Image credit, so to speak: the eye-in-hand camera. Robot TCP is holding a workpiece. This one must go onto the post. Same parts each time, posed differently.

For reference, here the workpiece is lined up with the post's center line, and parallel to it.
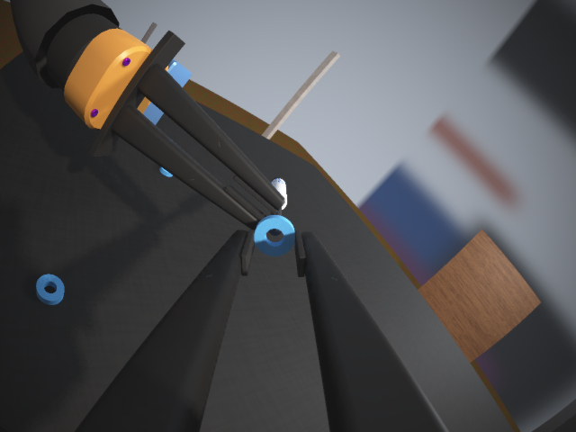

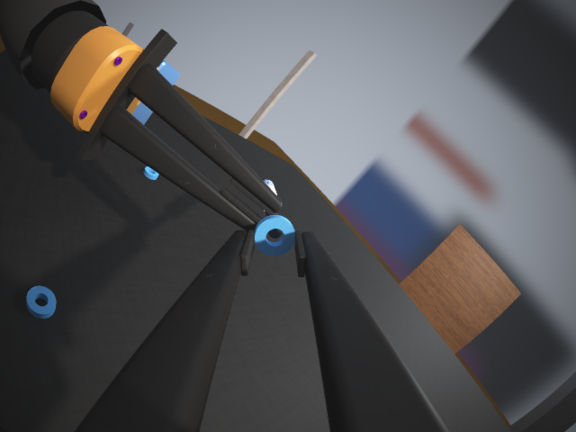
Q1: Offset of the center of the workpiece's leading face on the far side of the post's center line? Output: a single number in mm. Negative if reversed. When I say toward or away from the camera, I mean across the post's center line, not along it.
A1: -1
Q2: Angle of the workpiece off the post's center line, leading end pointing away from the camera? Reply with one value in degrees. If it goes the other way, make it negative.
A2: 0
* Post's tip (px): [275, 232]
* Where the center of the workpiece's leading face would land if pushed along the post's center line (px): [273, 229]

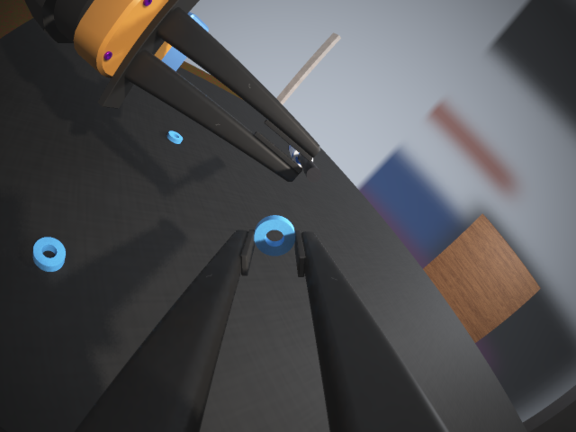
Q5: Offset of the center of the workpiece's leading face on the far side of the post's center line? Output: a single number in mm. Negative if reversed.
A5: 24
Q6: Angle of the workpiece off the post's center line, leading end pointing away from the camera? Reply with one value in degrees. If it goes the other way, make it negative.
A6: -3
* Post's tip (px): [313, 174]
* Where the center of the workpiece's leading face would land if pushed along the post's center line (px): [274, 232]

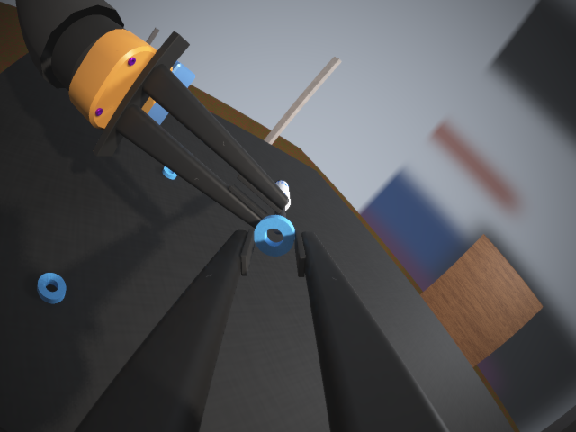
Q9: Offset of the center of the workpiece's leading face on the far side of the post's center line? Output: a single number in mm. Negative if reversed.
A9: 1
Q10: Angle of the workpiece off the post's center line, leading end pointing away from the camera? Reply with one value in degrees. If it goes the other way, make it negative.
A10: -1
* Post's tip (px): [279, 228]
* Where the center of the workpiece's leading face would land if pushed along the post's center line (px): [276, 229]

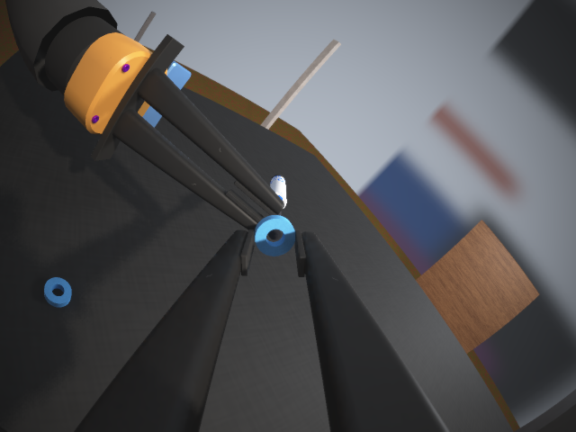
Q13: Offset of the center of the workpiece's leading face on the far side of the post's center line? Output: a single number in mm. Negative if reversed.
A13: -4
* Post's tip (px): [274, 234]
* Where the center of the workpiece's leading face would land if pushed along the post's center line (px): [274, 225]

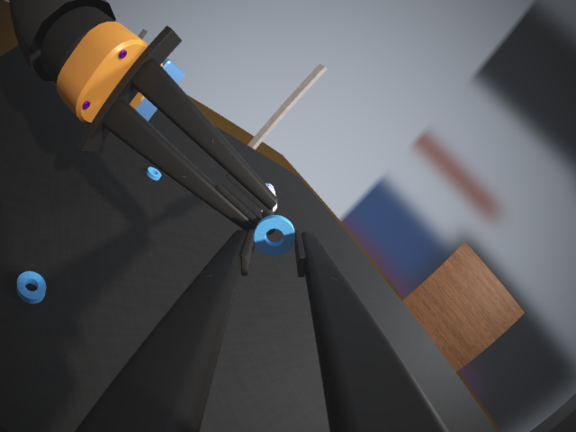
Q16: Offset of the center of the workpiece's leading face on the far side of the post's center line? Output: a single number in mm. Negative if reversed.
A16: 2
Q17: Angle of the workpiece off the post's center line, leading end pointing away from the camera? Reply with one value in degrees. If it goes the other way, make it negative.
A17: -2
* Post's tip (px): [268, 228]
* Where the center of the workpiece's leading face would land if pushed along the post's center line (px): [274, 231]

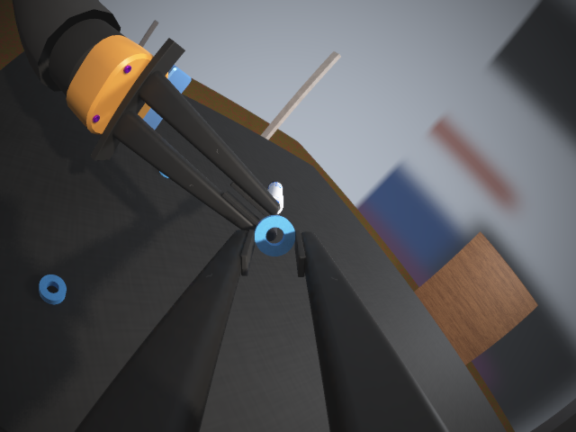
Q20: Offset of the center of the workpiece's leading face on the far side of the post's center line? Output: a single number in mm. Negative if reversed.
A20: -4
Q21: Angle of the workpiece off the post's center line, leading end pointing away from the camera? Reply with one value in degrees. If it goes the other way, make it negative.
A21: 10
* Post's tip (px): [270, 235]
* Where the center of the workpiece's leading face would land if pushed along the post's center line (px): [274, 227]

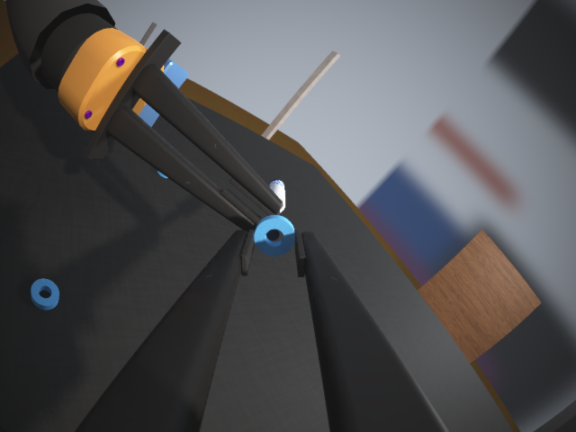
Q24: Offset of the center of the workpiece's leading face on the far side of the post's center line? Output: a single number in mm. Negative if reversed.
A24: -1
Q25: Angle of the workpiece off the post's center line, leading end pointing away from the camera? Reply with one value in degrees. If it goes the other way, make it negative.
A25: -2
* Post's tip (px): [272, 234]
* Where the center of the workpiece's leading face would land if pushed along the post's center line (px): [274, 232]
